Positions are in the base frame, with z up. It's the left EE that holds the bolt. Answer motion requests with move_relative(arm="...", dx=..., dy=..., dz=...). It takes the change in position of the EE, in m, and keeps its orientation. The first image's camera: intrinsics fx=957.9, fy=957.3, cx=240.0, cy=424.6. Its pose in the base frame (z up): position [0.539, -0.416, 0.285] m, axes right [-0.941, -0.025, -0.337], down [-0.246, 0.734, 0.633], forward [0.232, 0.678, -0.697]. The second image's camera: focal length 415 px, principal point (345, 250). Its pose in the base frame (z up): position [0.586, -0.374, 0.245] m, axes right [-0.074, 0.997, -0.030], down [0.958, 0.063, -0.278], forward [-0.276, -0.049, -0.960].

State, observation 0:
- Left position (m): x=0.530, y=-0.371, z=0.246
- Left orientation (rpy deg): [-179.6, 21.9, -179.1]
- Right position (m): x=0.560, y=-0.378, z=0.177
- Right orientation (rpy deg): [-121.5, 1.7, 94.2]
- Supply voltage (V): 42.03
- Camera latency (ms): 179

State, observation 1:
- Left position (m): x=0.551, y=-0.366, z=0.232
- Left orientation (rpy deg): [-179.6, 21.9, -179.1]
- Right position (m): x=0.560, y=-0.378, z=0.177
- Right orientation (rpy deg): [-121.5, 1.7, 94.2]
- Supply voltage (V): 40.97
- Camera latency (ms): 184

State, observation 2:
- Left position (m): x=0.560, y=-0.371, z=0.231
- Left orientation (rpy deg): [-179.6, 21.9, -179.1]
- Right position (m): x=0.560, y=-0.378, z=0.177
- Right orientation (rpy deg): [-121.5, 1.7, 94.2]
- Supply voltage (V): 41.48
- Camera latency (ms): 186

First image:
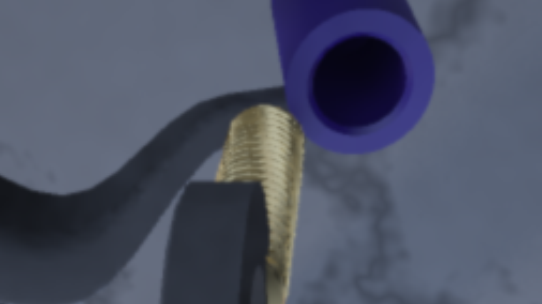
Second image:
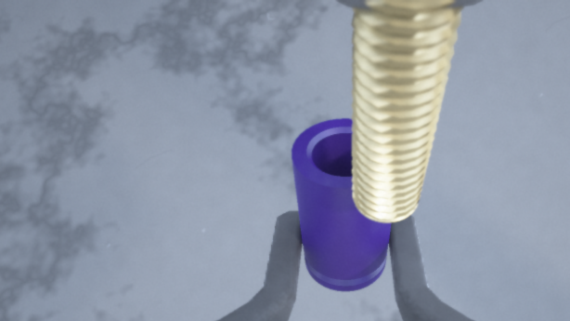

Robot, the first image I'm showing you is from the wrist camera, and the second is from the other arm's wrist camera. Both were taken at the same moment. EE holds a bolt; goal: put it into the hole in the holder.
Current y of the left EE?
-0.371
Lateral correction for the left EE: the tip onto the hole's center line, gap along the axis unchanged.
move_relative(arm="left", dx=-0.008, dy=-0.005, dz=-0.003)
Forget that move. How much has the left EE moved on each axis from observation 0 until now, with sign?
x=0.030, y=0.000, z=-0.015
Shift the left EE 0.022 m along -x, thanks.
move_relative(arm="left", dx=-0.022, dy=0.000, dz=0.000)
